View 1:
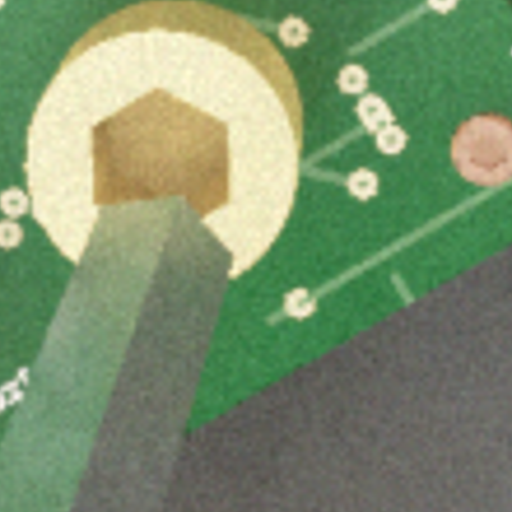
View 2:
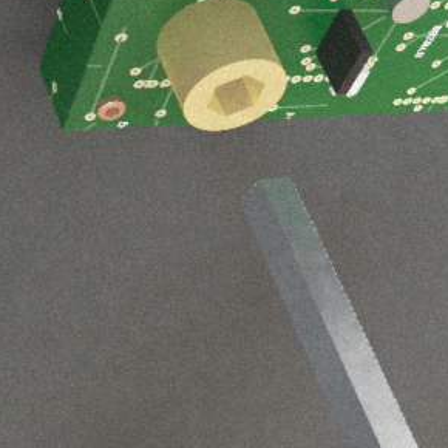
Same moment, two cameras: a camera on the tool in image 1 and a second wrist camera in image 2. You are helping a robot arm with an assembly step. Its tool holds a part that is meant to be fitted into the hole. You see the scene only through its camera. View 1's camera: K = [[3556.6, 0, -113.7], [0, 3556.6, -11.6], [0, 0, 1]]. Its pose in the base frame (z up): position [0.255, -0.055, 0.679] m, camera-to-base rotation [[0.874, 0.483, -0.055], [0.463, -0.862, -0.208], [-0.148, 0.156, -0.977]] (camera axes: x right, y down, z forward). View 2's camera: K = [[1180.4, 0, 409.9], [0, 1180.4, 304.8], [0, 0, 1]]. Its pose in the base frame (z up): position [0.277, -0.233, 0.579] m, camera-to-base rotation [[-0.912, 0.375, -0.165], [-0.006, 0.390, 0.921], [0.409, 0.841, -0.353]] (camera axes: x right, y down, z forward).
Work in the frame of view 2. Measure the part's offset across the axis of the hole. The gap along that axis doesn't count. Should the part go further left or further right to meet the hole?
right
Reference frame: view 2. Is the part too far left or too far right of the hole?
left
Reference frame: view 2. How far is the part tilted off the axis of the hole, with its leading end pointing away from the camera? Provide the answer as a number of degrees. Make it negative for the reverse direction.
7
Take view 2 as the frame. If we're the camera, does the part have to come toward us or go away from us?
away from us
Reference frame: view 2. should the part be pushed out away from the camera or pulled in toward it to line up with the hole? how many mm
pushed out away from the camera, 1.2 mm
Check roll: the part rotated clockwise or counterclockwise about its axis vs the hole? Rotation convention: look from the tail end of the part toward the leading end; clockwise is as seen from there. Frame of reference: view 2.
Clockwise
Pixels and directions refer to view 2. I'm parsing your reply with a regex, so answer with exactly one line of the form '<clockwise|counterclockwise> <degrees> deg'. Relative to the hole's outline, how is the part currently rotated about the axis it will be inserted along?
clockwise 23 deg
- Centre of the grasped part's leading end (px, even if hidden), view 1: [155, 264]
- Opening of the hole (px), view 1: [160, 164]
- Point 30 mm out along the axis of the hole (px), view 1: [113, 296]
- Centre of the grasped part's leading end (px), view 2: [268, 194]
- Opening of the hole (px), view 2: [235, 96]
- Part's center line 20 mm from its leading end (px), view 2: [324, 317]
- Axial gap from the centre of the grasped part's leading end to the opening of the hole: 16.3 mm
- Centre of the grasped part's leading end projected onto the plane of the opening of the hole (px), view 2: [223, 95]
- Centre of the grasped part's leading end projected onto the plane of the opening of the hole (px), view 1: [177, 195]
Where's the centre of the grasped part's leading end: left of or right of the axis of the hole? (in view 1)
Right
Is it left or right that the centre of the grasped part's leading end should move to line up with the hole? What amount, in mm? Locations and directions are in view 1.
0.9 mm left
